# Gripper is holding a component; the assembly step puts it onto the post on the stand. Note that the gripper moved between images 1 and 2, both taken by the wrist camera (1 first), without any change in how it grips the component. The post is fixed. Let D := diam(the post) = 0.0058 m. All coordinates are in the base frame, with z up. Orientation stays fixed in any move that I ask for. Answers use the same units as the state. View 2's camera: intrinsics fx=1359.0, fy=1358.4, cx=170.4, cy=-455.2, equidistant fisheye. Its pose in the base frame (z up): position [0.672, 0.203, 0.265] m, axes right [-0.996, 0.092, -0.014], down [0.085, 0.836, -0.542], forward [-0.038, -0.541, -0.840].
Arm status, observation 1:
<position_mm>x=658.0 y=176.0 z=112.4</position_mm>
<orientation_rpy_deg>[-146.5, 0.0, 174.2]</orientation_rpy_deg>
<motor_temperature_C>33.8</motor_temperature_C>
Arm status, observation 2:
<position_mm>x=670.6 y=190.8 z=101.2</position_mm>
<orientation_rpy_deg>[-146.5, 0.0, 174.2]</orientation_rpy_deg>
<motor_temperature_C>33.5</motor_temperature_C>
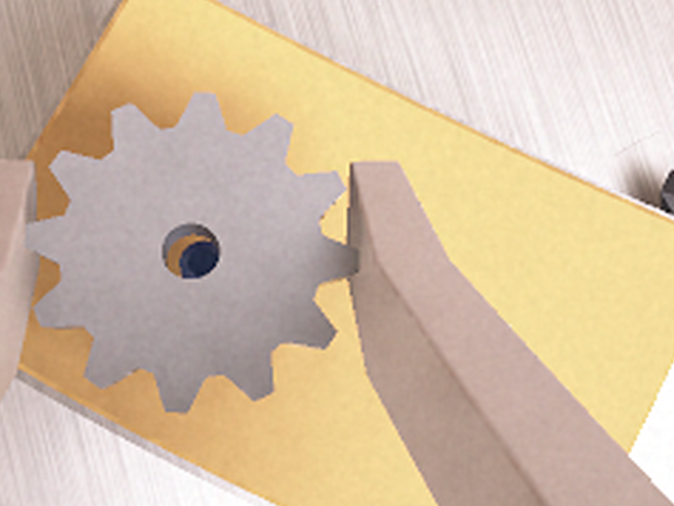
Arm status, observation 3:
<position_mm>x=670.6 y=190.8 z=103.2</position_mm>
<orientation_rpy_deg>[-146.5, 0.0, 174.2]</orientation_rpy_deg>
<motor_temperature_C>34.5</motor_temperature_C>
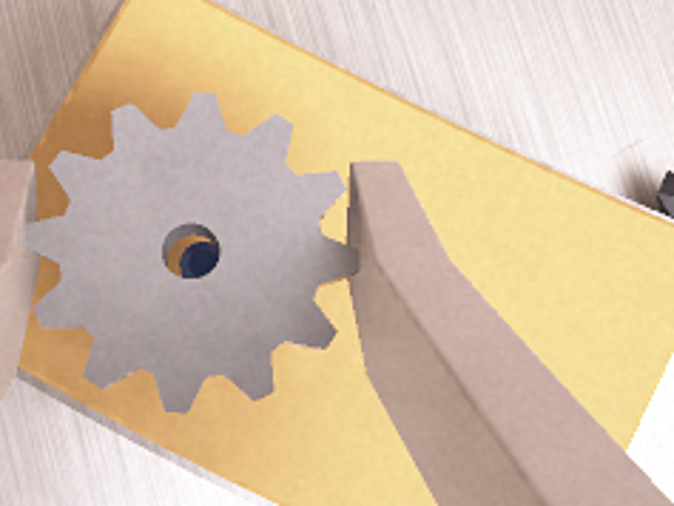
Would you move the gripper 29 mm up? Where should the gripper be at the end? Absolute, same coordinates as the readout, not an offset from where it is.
x=670.6 y=190.8 z=132.2
